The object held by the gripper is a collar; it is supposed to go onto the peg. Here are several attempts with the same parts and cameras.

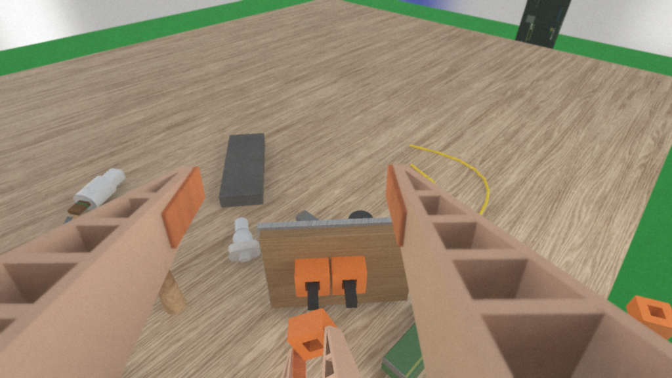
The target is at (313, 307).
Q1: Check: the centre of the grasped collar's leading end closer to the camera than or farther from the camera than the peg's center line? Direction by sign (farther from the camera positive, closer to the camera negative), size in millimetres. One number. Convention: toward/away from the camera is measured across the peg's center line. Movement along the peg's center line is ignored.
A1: 0
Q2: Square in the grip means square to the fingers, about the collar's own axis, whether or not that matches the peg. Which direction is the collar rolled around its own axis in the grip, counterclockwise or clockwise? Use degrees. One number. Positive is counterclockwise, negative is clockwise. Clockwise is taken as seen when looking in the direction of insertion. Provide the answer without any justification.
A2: -26
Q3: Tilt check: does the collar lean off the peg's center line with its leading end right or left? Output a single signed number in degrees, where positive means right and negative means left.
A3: +3
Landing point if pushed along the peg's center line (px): (313, 306)
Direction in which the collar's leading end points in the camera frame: [-0.03, -0.56, 0.83]

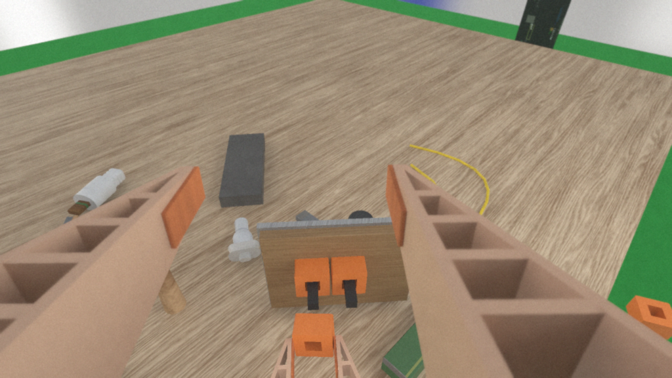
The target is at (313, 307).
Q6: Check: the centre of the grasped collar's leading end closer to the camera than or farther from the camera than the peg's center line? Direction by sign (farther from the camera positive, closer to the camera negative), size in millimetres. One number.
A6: +4
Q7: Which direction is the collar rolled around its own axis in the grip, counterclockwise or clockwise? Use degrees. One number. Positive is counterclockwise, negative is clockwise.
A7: +3
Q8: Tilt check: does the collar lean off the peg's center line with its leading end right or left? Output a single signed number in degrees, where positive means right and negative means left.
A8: +7
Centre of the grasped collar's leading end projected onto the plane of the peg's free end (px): (315, 310)
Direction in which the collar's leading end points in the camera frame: [0.05, -0.59, 0.80]

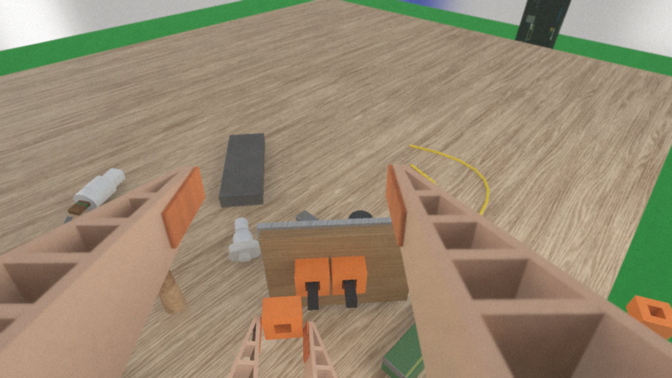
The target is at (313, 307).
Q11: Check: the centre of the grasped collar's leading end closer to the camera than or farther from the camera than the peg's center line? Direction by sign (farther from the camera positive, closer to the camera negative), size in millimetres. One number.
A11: -3
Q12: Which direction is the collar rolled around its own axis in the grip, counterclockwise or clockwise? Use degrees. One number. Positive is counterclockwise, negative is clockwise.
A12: +18
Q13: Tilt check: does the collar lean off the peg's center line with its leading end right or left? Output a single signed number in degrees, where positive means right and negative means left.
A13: -1
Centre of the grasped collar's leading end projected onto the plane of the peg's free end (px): (283, 305)
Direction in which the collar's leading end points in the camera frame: [-0.09, -0.64, 0.77]

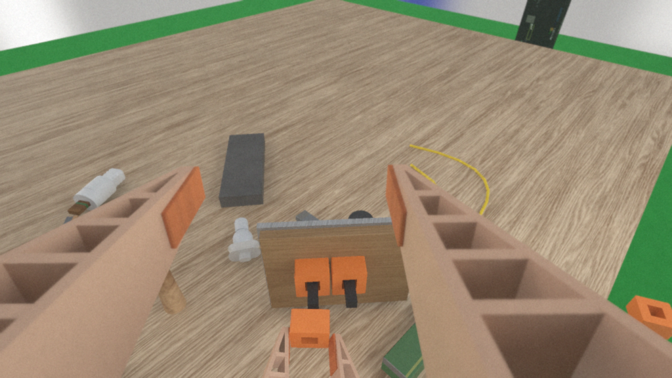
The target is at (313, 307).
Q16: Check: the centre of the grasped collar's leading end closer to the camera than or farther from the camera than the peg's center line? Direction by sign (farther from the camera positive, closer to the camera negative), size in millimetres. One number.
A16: 0
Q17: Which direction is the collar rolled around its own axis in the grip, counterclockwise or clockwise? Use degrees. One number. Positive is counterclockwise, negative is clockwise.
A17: +19
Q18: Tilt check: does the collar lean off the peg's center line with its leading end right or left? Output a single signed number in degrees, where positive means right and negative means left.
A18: +4
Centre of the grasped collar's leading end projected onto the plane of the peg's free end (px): (310, 307)
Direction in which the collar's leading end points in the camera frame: [0.00, -0.73, 0.69]

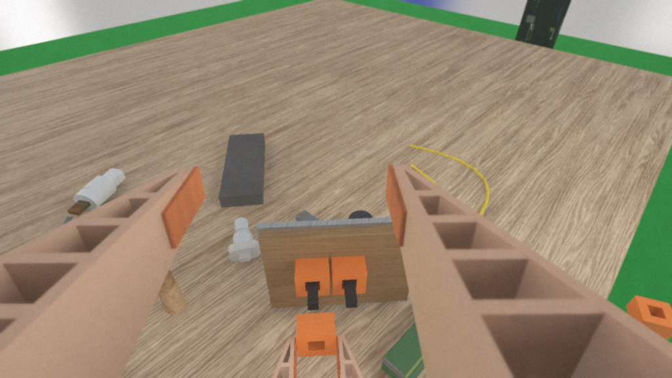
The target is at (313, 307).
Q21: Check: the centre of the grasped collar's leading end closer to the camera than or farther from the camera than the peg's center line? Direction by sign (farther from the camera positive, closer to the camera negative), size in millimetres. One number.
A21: +5
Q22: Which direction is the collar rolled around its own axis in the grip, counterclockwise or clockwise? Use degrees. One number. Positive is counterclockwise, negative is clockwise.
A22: +2
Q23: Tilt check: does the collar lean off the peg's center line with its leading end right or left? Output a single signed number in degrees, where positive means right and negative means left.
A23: +1
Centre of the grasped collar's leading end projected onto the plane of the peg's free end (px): (315, 310)
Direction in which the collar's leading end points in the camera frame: [-0.06, -0.61, 0.79]

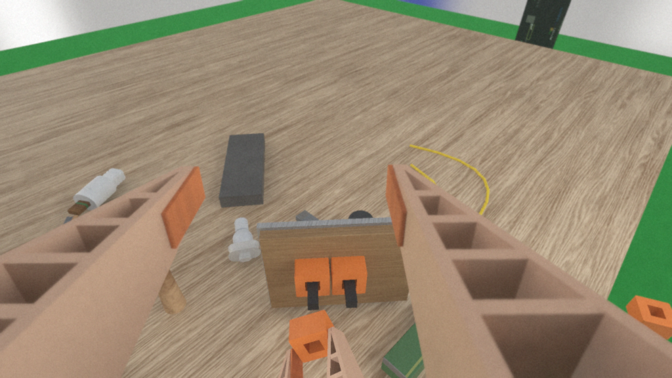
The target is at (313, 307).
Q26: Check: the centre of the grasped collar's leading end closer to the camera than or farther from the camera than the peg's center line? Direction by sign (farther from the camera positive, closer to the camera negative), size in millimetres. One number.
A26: +3
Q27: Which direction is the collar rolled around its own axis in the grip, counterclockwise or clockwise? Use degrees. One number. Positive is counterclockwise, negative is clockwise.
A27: -22
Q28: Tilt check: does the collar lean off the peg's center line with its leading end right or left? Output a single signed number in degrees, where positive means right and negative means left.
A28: 0
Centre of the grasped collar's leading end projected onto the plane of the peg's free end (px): (313, 308)
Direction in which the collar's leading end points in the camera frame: [-0.07, -0.52, 0.85]

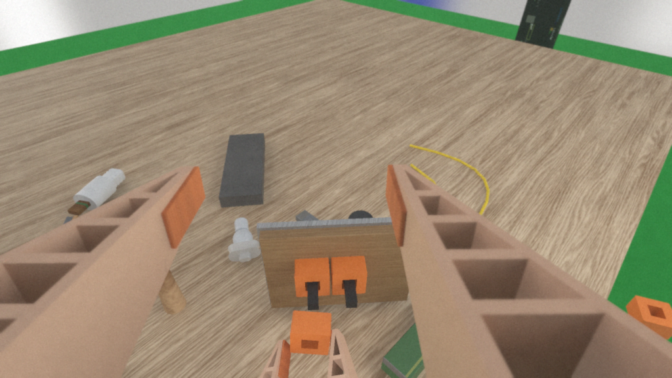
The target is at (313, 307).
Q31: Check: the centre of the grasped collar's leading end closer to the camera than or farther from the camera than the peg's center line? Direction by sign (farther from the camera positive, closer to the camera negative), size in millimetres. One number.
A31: 0
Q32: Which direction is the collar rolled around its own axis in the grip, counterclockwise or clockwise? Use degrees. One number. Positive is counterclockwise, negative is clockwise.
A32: -28
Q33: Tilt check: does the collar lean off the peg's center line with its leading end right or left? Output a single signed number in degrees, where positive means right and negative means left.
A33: +6
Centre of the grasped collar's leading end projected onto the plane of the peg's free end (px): (311, 307)
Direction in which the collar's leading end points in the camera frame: [0.03, -0.64, 0.77]
